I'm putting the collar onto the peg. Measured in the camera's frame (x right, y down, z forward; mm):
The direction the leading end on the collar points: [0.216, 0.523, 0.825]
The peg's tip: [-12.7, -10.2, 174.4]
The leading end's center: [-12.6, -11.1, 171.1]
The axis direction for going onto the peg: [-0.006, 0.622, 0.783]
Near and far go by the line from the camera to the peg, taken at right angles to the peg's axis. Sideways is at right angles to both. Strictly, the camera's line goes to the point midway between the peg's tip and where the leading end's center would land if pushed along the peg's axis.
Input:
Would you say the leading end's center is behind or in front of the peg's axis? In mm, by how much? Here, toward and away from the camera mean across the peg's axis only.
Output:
In front, 1.3 mm
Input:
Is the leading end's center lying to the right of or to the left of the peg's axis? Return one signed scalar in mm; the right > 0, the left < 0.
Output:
0.0
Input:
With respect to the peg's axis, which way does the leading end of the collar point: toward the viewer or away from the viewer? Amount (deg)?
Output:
Away, 5°
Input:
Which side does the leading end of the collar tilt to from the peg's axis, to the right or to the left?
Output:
Right
